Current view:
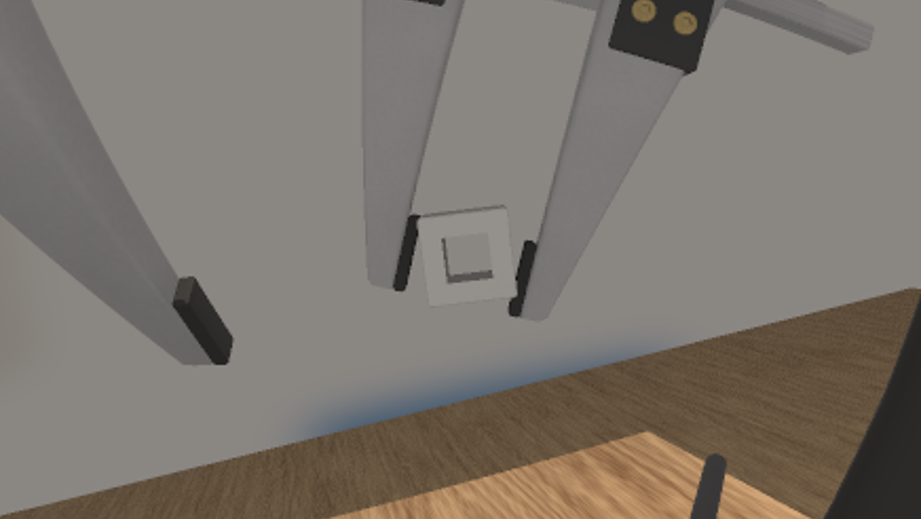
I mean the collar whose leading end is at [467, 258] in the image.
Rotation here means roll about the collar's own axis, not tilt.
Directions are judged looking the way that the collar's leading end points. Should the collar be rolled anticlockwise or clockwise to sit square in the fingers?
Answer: Anticlockwise

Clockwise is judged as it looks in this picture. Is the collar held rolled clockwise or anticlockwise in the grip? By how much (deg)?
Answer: 20° anticlockwise
